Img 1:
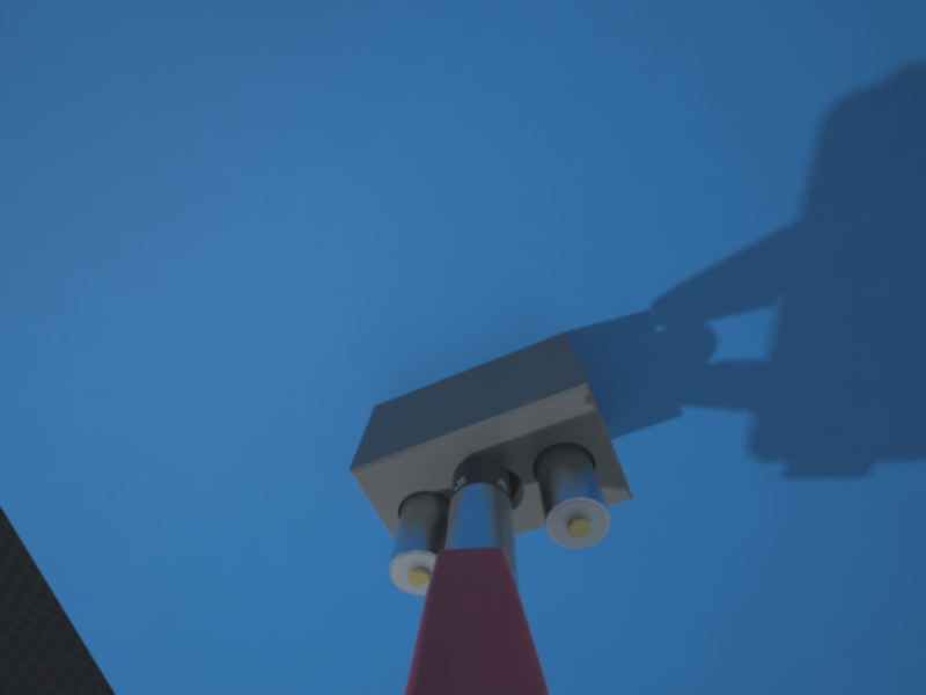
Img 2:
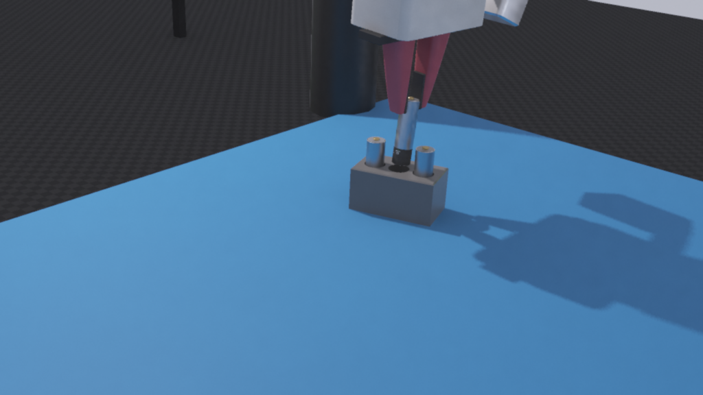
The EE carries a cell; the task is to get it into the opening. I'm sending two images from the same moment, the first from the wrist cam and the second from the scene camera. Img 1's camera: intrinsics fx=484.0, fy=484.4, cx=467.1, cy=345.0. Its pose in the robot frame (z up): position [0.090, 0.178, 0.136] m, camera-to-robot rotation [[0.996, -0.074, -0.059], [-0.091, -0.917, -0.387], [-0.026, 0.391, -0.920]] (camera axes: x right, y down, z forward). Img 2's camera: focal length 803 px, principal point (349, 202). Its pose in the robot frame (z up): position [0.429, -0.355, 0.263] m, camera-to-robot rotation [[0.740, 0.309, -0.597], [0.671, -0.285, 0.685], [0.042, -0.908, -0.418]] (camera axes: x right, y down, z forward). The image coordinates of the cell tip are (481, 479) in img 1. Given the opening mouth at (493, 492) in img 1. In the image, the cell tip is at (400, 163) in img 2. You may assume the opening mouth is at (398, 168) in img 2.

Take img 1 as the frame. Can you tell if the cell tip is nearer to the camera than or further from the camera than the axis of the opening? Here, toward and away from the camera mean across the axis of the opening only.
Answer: Nearer
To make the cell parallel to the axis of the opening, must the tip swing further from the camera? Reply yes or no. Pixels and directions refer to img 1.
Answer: No
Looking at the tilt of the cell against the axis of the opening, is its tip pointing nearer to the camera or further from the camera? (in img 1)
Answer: Further
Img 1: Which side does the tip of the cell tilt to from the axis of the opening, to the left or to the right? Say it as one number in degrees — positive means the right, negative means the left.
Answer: 0
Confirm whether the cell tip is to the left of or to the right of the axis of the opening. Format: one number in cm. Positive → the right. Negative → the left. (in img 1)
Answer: -0.33
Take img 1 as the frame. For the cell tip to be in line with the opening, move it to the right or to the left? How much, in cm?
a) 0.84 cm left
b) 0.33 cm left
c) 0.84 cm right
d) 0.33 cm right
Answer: d
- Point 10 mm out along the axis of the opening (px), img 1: (494, 519)
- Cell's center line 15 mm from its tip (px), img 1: (480, 516)
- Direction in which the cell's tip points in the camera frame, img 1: [0.03, -0.29, 0.96]
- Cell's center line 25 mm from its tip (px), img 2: (405, 131)
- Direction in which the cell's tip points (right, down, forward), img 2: [-0.12, 0.93, 0.34]
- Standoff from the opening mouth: 0.20 cm
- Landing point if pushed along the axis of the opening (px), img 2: (400, 165)
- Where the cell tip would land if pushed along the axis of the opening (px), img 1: (481, 474)
